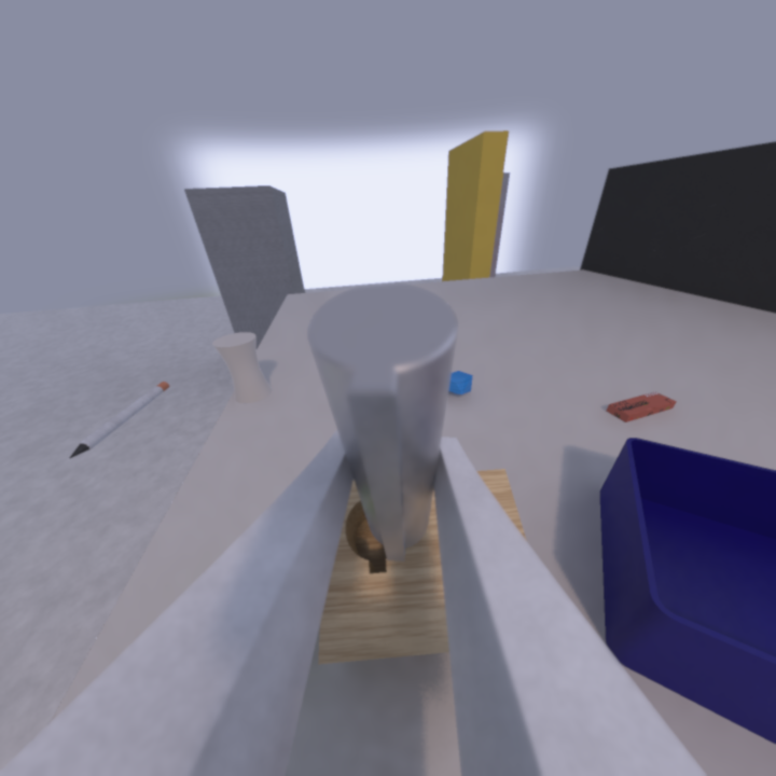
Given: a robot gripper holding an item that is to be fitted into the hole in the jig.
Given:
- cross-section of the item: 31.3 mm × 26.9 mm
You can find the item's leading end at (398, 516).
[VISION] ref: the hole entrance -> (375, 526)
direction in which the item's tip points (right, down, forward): [0.05, 0.65, 0.76]
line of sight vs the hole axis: 11°
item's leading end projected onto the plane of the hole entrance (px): (398, 517)
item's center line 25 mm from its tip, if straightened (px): (398, 502)
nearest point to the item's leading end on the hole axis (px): (375, 525)
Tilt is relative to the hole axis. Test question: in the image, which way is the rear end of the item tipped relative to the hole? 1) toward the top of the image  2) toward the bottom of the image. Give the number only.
1
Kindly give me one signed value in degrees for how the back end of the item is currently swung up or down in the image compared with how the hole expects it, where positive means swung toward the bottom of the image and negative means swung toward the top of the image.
-7°
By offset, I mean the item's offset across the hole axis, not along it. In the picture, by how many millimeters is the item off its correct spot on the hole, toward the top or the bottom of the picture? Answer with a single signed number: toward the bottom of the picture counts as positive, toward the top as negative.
-3.7 mm
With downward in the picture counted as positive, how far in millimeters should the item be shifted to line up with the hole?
+3.7 mm
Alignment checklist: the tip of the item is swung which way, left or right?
right
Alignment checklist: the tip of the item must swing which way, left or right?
left
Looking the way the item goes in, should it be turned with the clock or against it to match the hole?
Against it
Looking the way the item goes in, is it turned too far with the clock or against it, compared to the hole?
With it
